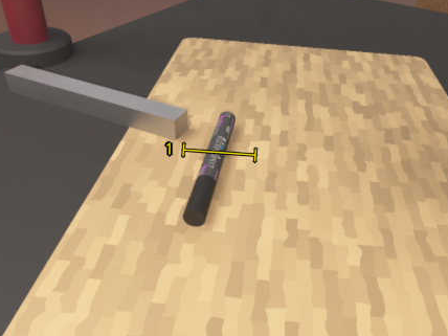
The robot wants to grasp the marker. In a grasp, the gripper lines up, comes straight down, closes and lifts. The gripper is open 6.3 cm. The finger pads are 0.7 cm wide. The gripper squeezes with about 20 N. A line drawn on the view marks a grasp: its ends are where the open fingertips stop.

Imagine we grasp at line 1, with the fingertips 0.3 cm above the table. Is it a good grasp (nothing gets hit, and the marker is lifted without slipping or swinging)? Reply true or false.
true
